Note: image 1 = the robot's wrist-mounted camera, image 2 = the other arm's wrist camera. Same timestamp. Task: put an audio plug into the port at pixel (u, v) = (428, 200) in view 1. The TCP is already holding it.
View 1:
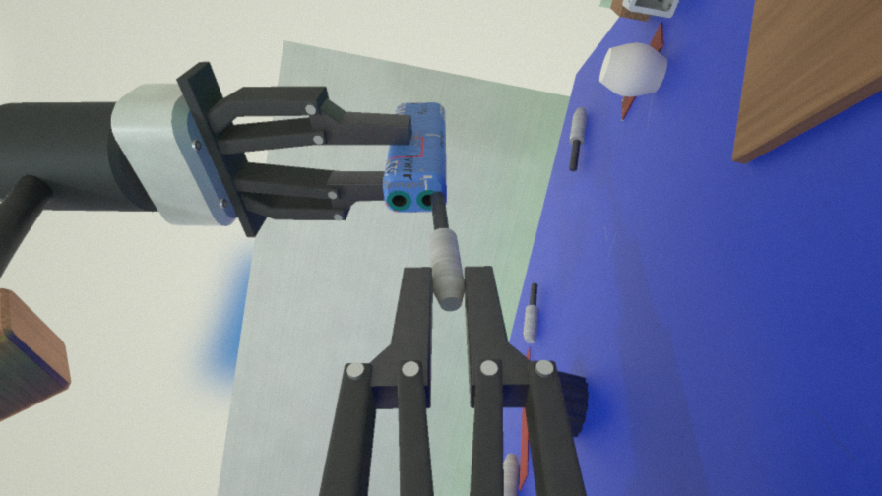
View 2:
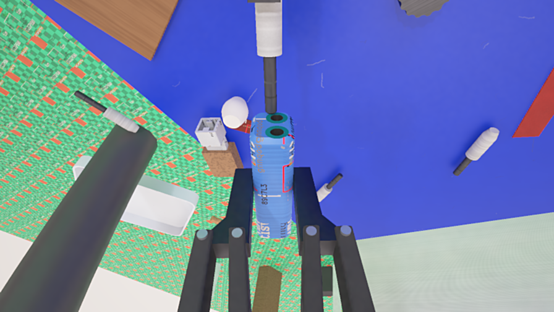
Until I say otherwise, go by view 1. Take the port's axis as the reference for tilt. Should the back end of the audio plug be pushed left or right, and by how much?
Left, 4°

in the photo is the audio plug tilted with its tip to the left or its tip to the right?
left

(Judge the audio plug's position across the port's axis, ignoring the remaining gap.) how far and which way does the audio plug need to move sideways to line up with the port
3.8 mm left

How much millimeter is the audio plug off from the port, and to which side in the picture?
3.8 mm to the right

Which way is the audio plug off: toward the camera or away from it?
Toward the camera, 3.2 mm.

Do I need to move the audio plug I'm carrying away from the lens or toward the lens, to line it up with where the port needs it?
I need to move it away from the lens.

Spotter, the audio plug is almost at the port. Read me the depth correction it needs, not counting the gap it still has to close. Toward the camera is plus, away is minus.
-3.2 mm
